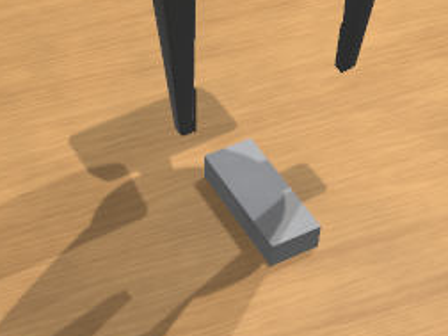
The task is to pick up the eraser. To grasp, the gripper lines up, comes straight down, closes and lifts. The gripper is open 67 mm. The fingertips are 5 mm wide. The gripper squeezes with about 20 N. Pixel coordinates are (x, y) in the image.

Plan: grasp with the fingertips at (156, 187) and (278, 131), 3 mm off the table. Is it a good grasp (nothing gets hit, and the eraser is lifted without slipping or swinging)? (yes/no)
no
